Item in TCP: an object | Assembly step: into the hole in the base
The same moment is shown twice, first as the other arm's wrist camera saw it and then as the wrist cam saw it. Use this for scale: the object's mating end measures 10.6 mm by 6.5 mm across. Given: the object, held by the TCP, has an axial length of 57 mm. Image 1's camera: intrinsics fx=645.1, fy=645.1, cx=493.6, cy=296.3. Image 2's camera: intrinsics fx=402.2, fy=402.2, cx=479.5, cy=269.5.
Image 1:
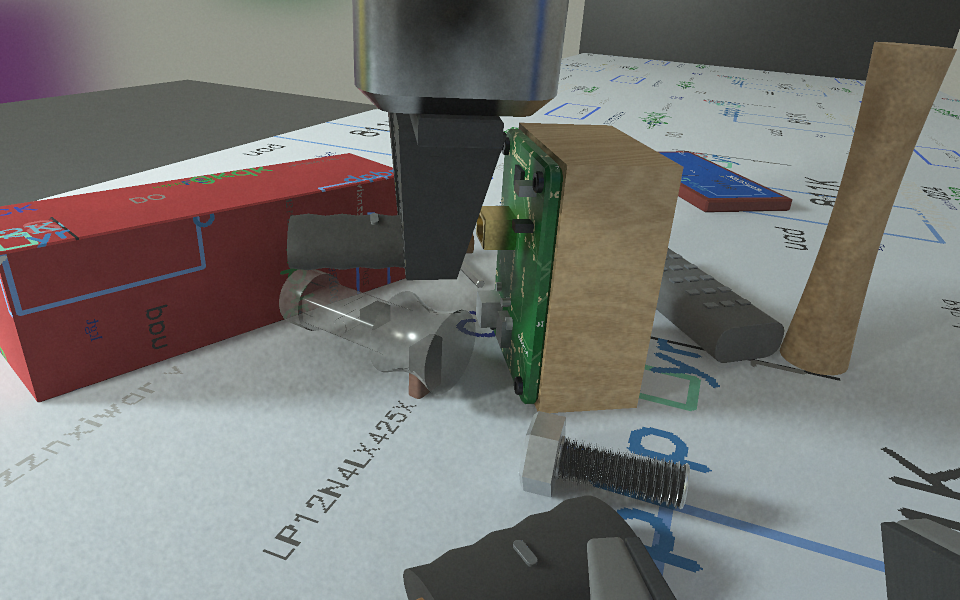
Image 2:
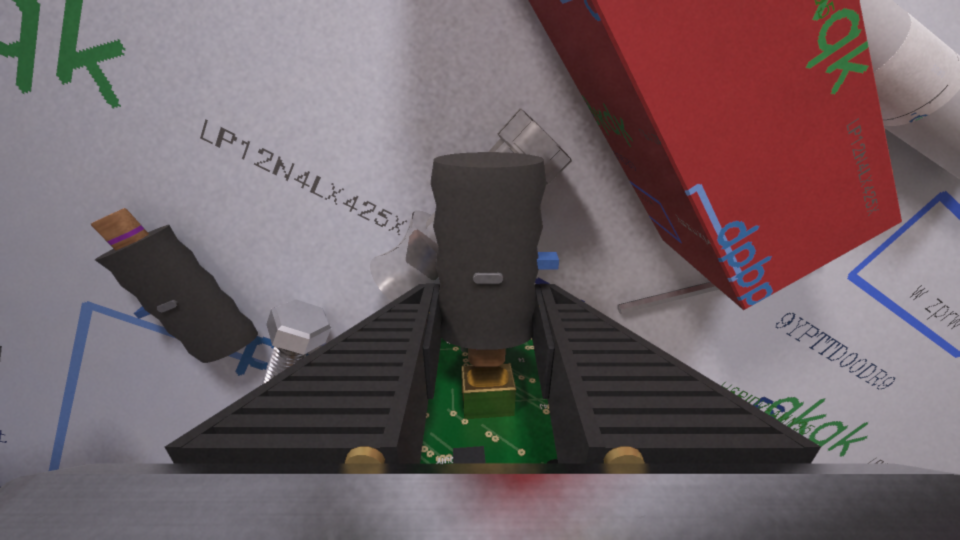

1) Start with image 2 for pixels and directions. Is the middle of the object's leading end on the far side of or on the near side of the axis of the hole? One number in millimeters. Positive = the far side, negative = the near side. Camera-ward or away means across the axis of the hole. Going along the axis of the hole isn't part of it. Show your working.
Image 2: tip at (486, 359), hole at (488, 376)
Image 1: tip at (471, 240), hole at (479, 227)
Let g be the gap along the axis, d the offset away from image 2's camera, and s the offset to the right in image 2
s ≈ -0.5 mm
In image 2 it looks 4.9 mm out along the axis: 0.72 g + 0.69 d = 4.9
In image 1 it looks 4.2 mm across the axis (down is positive): 0.9 d - 0.44 s = 4.2
Solving: g = 2.6 mm, d = 4.4 mm
=> 4.4

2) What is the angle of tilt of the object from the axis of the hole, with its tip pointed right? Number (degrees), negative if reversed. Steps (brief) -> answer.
Tip at (486, 359)
50 mm back along its center line: (488, 190)
If it were straight, that would be at (488, 190)
The difference has a component of 0.0 px right
At about 4.38 px/mm, that's 0.0 / 4.38 = 0.0 mm
Its tail end leans asin(0.0 / 50) = 0° that way
=> 0
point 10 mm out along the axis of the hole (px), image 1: (449, 227)
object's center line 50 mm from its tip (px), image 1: (314, 241)
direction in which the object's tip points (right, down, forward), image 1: [0.98, -0.02, 0.20]
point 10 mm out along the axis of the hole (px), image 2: (488, 348)
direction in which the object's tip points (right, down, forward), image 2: [0.00, 0.88, 0.48]
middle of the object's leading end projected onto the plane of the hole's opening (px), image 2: (486, 365)
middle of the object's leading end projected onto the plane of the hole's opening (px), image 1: (479, 240)
